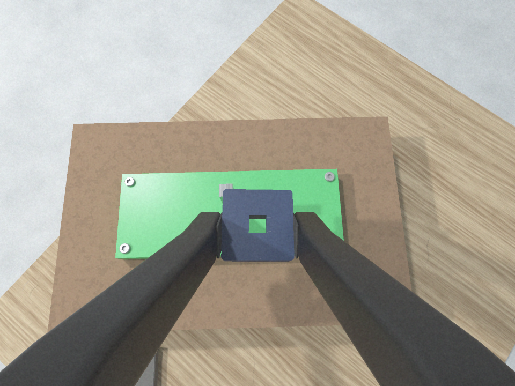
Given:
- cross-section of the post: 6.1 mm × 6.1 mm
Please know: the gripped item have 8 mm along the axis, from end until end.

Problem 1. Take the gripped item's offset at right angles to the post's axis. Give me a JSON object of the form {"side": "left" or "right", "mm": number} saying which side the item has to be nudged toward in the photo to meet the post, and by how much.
{"side": "left", "mm": 14.4}

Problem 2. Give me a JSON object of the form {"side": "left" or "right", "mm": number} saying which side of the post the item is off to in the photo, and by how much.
{"side": "right", "mm": 14.4}

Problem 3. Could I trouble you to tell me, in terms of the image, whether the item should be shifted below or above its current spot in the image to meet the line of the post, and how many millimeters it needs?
Above, 18.6 mm

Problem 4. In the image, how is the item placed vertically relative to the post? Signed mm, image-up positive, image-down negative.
-18.6 mm
